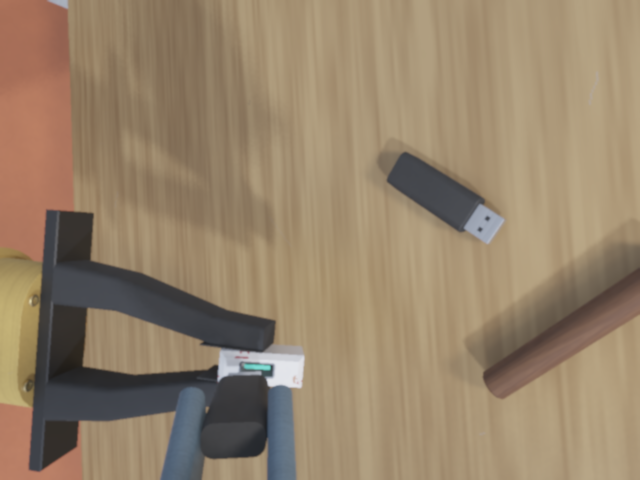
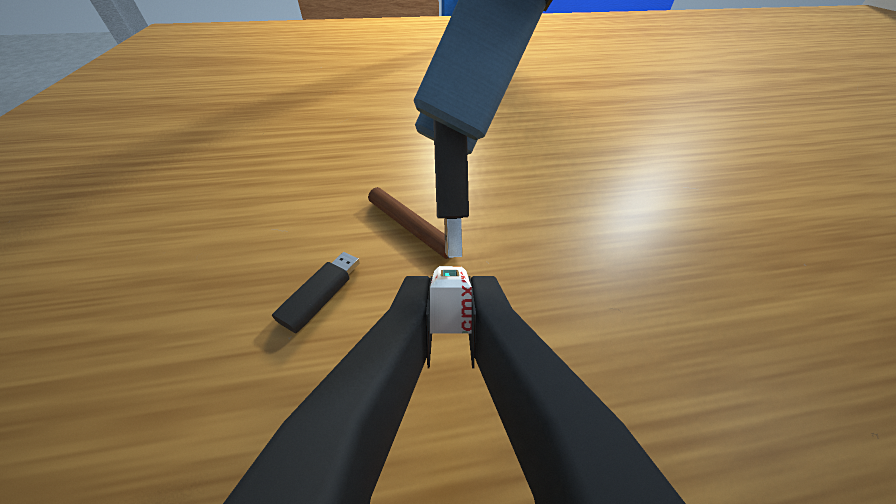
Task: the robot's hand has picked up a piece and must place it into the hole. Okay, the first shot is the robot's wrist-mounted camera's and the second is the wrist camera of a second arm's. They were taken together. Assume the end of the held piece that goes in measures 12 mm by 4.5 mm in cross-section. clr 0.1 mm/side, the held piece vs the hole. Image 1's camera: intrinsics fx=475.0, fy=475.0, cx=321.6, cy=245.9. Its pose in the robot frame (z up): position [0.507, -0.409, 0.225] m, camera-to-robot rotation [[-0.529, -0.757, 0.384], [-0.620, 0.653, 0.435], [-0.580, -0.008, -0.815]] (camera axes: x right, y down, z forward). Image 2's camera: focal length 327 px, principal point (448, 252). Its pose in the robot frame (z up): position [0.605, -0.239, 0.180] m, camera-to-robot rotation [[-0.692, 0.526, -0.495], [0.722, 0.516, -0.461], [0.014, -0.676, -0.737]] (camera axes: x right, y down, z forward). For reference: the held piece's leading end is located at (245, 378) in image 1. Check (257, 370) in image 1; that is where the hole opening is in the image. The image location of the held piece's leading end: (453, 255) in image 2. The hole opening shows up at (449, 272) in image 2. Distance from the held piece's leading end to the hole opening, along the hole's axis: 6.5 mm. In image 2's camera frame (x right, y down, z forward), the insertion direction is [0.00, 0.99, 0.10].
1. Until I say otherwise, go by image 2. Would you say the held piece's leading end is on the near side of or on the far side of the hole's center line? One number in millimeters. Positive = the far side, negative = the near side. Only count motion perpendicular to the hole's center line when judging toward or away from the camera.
-4.0
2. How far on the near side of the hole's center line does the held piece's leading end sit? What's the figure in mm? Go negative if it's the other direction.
4.0
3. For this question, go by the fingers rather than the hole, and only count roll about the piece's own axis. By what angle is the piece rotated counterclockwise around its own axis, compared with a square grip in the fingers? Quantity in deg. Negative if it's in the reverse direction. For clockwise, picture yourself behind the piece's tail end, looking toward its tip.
0
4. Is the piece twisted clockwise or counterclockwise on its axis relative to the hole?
Counterclockwise
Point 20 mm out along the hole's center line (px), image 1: (255, 388)
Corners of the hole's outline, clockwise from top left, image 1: (241, 363), (273, 364), (272, 377), (240, 375)
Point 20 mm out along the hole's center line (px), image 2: (449, 213)
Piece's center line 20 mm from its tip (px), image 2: (451, 192)
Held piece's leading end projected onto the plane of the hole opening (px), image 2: (453, 274)
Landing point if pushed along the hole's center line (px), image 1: (246, 372)
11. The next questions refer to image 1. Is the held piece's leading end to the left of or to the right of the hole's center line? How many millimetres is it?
4.0 mm left
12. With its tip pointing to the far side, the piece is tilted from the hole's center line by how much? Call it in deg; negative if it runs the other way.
2
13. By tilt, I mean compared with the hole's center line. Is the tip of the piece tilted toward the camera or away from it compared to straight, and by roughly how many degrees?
Away from the camera, 2°
